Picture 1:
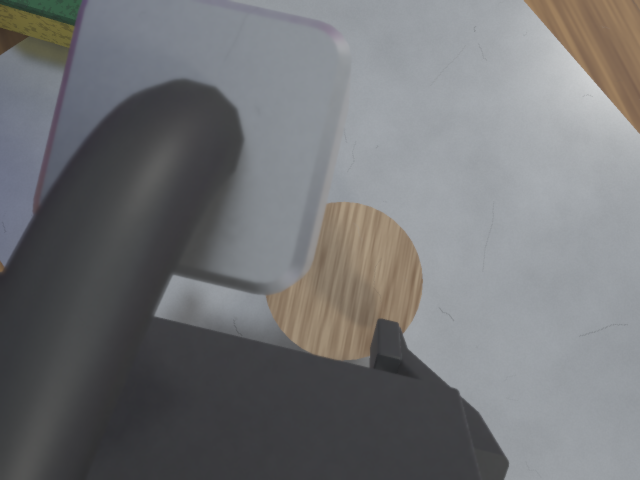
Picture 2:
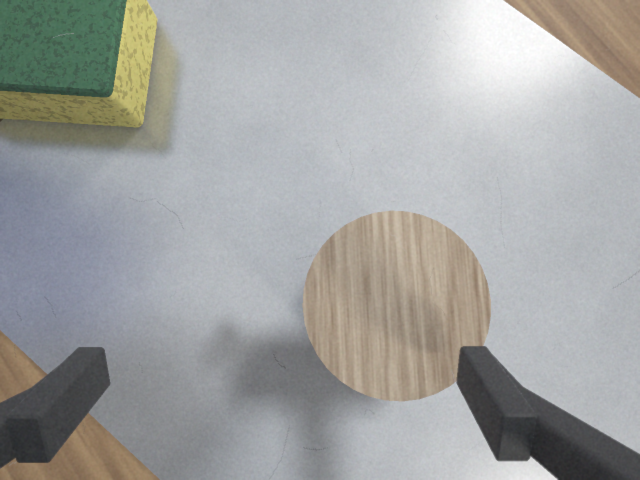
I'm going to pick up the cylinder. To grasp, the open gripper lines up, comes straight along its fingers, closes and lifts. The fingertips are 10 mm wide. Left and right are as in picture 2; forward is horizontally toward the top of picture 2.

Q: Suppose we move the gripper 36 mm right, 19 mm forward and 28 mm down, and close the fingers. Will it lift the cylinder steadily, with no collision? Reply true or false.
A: true

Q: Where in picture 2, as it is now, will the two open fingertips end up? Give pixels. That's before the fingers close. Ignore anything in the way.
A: (254, 296) and (529, 295)

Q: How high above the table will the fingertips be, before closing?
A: 53 mm

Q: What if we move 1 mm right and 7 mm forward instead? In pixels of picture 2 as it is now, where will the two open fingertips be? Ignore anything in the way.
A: (113, 339) and (459, 339)

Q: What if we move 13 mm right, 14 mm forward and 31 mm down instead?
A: (192, 312) and (463, 312)

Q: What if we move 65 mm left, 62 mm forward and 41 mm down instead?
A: (9, 188) and (253, 188)

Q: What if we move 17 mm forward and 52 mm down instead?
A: (176, 304) and (412, 303)

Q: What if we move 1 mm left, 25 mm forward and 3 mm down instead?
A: (115, 277) and (445, 277)

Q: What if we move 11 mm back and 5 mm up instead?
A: (95, 412) and (465, 411)

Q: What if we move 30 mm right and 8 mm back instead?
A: (214, 396) and (566, 395)
